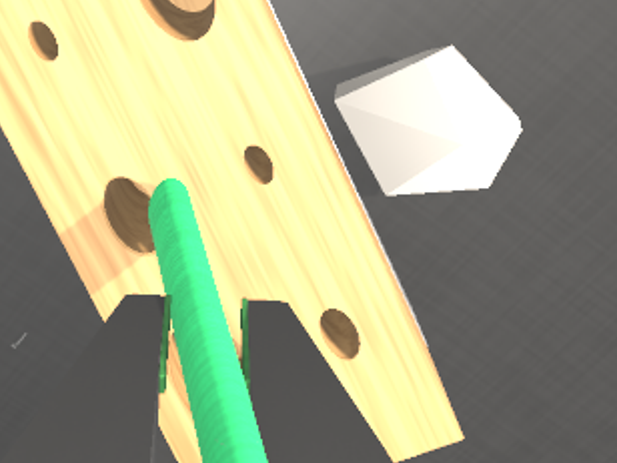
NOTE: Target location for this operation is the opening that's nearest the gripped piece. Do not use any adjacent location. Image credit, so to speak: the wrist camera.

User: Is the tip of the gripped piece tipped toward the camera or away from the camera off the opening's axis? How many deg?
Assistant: 13° toward
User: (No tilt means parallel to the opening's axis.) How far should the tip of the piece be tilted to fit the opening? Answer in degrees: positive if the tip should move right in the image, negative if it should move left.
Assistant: +16°
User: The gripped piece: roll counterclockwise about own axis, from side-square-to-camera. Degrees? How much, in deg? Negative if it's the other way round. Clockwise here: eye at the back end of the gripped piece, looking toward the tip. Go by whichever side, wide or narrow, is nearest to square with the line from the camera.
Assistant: -13
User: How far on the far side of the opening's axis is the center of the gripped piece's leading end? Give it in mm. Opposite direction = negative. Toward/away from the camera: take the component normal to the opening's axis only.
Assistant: -4.9
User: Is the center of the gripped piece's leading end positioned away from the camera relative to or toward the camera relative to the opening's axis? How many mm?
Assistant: 4.9 mm toward
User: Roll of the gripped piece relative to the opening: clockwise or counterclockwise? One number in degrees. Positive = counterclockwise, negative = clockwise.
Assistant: -26
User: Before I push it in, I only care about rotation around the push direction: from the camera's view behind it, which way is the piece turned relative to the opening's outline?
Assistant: Clockwise
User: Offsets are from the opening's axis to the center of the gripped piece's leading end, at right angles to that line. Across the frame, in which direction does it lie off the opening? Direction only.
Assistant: right
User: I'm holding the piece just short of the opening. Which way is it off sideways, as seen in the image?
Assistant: Right.
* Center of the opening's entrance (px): (132, 216)
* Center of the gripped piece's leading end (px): (169, 209)
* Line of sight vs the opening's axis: 27°
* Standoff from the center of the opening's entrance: 3.6 mm
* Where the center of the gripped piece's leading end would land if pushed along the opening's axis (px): (170, 202)
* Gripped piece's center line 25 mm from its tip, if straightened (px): (160, 275)
